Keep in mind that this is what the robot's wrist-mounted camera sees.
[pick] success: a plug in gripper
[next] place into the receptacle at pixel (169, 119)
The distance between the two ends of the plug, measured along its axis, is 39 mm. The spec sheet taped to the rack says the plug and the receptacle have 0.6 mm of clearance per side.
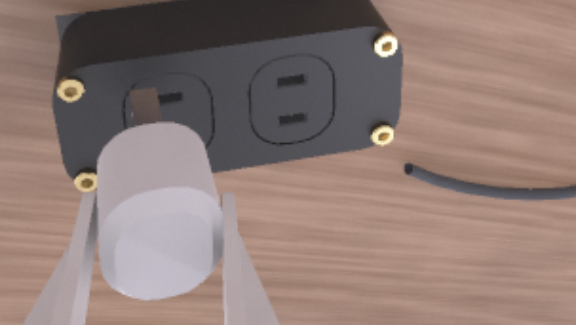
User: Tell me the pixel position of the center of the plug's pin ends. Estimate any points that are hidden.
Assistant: (144, 113)
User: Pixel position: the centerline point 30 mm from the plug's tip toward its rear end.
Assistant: (158, 214)
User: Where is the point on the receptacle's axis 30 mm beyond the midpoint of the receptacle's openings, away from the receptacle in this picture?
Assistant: (179, 221)
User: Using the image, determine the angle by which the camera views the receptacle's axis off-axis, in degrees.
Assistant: 43°
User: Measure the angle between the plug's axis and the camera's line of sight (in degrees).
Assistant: 38°
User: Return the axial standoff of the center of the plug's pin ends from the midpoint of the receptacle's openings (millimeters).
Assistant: 7.7 mm
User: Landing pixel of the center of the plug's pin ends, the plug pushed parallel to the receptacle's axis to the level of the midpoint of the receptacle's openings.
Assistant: (143, 91)
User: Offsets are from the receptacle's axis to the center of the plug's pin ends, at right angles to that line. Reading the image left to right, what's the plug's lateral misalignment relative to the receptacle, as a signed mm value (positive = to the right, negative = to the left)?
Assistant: -6.2 mm
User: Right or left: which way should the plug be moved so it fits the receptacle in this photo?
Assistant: right
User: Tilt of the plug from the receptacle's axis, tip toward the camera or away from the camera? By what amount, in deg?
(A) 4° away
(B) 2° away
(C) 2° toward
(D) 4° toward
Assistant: A
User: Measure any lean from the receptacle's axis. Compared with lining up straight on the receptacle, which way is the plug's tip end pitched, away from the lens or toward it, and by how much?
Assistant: Away from the lens, 4°
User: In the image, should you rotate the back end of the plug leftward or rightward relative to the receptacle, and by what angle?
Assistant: Leftward, 4°
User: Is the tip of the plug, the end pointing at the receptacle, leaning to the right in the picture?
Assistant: No
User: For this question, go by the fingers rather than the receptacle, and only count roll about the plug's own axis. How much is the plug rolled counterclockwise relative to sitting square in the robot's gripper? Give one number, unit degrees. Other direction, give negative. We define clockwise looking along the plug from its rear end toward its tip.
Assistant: 1
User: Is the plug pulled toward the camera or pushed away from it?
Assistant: pulled
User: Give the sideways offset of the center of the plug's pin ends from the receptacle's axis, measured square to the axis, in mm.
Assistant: 11.6 mm
